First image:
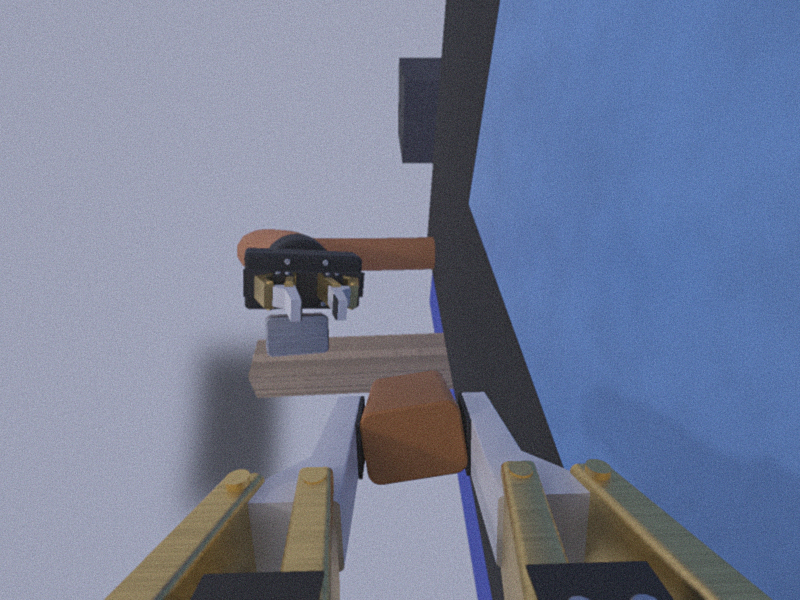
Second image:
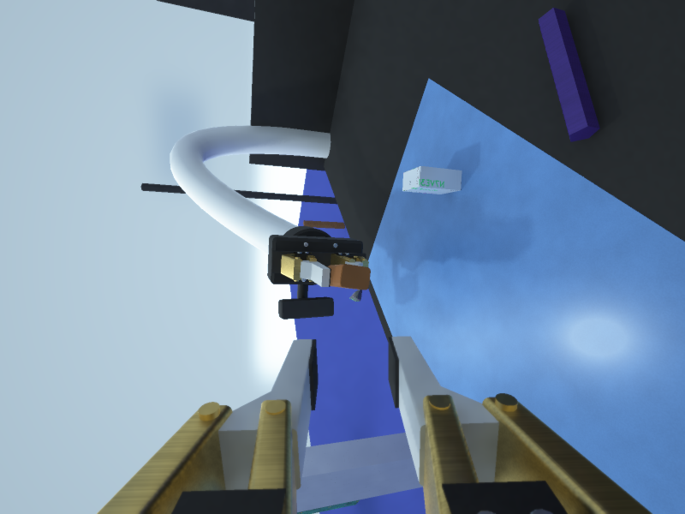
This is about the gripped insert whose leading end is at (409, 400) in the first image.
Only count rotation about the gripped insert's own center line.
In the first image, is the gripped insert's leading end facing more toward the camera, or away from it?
Away
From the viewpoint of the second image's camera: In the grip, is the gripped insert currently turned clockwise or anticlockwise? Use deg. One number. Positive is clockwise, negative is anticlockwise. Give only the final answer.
7
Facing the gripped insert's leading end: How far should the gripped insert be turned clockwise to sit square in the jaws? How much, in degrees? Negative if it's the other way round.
-7
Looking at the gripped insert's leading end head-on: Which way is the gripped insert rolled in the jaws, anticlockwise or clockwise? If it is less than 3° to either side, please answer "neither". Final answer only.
Clockwise
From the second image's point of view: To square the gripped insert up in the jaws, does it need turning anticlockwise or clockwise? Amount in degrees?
7° anticlockwise
